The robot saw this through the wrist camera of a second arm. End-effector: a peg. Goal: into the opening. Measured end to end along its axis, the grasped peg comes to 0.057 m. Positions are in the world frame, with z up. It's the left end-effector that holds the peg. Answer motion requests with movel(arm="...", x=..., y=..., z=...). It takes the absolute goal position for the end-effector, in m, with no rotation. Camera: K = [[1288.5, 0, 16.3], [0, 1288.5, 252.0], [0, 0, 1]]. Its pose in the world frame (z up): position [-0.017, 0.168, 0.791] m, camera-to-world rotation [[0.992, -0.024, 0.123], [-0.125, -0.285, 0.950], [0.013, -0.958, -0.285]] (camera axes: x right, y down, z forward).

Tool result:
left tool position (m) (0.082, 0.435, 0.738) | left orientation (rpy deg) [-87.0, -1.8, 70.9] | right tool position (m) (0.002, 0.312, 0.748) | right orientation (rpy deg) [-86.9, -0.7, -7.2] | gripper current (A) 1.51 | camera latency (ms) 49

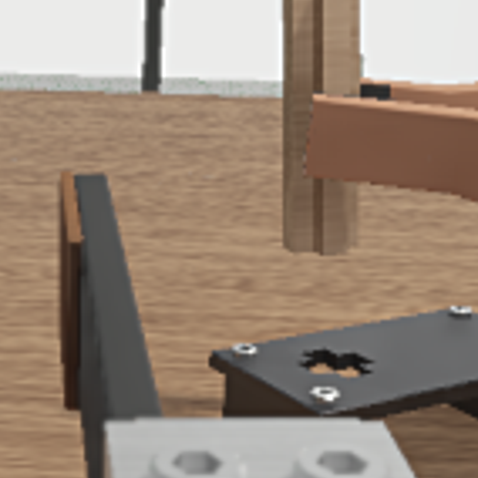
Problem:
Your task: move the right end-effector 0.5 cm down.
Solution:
movel(arm="right", x=0.002, y=0.312, z=0.743)
